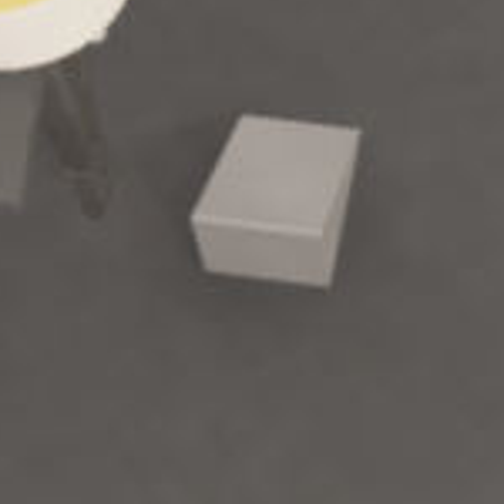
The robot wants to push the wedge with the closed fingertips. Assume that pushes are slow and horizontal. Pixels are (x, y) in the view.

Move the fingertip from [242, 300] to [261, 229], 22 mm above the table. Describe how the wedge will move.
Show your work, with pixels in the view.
In the view, it goes mostly up.
The center of mass is at [276, 204]. Projected to the push's height, it's at [273, 190].
The push's line passes through the center of mass.
Pushing up, through the center of mass, slides it with almost no turn.
Answer: It slides along with almost no turn.
